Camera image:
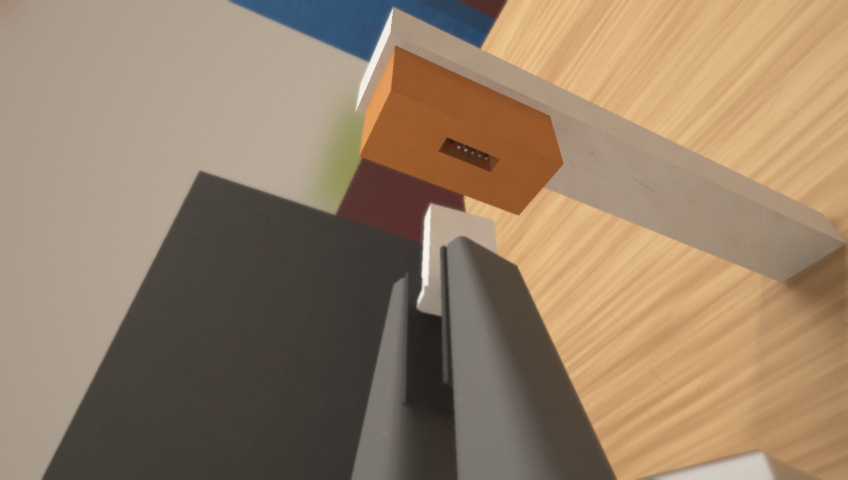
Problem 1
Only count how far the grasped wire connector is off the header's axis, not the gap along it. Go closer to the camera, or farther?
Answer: Closer.

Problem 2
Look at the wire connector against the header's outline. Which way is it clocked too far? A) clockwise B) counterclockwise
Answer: B

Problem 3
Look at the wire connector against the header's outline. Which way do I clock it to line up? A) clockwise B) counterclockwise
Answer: A

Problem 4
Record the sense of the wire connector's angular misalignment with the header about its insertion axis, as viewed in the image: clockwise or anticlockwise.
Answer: anticlockwise

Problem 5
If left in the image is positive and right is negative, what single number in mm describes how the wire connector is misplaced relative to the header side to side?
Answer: +3.5 mm

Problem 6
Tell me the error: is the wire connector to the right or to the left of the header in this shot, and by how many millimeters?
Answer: To the left, 3.5 millimeters

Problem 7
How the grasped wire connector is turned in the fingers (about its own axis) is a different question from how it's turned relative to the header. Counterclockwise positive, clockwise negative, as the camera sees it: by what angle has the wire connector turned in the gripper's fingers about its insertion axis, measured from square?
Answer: 23°

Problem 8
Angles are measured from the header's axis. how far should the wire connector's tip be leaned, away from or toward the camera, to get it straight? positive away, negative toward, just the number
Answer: -6°
